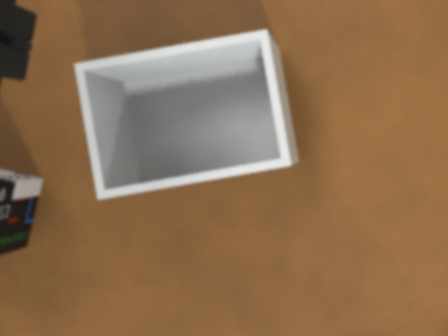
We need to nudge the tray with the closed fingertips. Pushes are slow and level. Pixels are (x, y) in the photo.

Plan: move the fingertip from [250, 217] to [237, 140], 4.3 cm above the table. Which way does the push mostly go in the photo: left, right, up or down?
up

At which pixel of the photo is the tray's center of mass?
[198, 117]

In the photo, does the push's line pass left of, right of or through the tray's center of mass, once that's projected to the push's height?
Right of it

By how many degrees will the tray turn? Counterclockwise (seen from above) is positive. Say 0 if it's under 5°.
23
